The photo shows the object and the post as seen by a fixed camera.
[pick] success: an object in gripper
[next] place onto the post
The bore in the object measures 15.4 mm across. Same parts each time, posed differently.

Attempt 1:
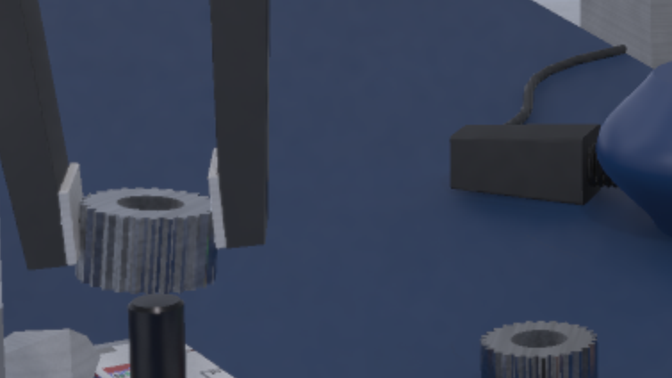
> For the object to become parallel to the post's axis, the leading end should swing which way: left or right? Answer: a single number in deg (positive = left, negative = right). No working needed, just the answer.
-5
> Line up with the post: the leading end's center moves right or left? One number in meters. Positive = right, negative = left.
+0.002
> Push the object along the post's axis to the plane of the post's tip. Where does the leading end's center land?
(146, 300)
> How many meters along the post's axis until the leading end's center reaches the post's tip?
0.006 m

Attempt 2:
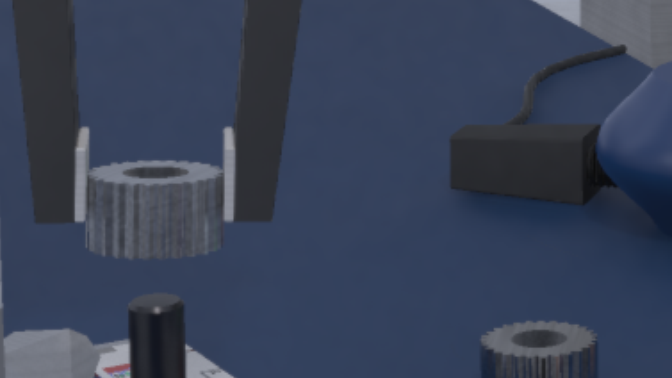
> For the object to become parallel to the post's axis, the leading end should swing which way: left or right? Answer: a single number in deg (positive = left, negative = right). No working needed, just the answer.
-2
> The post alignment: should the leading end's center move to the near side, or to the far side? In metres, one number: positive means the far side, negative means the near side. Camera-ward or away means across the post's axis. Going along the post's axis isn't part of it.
-0.011
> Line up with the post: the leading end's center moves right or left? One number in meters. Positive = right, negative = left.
0.000
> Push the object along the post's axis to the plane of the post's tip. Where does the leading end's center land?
(156, 287)
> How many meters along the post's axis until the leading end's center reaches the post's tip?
0.010 m
